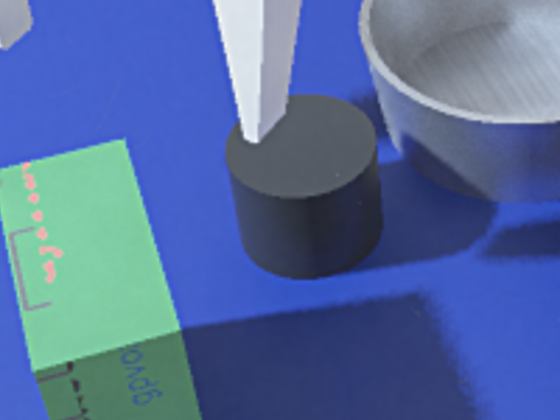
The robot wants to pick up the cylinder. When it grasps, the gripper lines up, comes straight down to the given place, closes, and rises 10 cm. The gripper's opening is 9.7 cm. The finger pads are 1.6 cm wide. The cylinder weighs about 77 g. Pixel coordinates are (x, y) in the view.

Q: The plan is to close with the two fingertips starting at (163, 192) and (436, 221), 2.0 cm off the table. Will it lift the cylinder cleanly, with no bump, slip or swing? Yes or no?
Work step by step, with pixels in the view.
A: Way in: clear.
The fingers overlap it by 2.1 cm from their tips.
Width at the pads: 5.0 cm
Once gripped, the pads press on it head-on.
Weight: about 77 g
Center of mass: (306, 186), 1.0 cm horizontally from the middle of where it's gripped
The pads can hold that.
Answer: Yes
